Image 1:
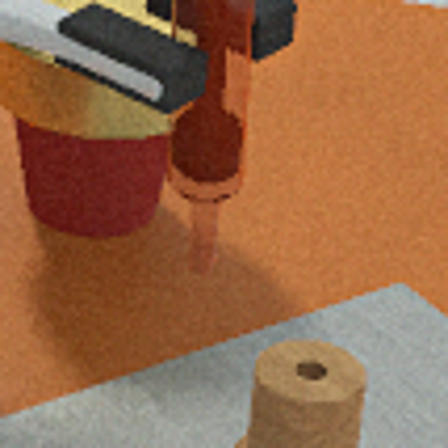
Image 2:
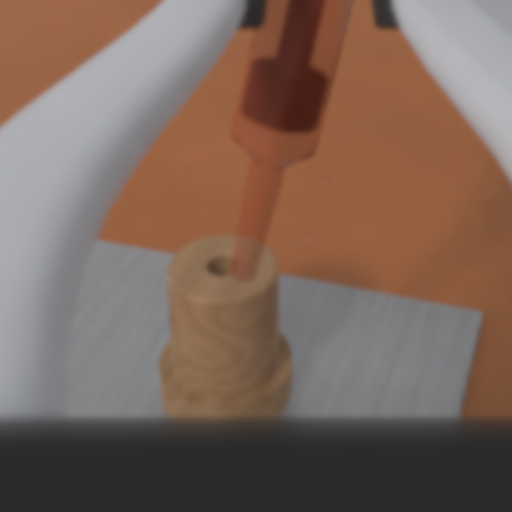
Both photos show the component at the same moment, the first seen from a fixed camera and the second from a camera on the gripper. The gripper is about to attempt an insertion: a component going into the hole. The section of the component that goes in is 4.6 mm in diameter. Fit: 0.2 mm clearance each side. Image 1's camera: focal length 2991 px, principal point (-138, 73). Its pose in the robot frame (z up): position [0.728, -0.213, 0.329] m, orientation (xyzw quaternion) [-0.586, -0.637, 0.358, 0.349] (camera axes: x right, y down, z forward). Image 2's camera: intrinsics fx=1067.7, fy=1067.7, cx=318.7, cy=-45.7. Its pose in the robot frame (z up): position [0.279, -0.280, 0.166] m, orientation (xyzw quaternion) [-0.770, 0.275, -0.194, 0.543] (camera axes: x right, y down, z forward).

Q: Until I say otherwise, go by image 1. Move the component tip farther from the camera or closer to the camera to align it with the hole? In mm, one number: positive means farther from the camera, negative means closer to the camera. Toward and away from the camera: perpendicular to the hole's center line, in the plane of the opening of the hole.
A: -6
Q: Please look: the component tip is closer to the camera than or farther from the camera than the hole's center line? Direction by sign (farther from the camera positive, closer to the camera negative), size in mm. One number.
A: 6
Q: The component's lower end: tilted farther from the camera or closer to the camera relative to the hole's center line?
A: farther
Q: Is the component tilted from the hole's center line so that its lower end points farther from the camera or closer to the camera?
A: farther
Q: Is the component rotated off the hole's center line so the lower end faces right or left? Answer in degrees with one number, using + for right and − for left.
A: 2
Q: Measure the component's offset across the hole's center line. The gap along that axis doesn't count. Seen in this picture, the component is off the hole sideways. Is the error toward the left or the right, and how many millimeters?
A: Toward the left, 18 mm
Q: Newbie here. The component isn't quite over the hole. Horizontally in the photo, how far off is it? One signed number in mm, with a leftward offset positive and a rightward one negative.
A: +18 mm
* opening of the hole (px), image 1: (311, 370)
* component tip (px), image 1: (201, 265)
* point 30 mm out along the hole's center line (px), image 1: (331, 200)
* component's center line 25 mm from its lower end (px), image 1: (206, 148)
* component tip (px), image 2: (241, 274)
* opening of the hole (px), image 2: (222, 265)
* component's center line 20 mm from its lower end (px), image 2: (274, 135)
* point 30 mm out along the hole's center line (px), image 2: (216, 88)
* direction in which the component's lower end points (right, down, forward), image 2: [-0.23, 0.95, 0.22]
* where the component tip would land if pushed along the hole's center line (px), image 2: (244, 349)
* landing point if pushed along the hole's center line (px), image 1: (195, 331)
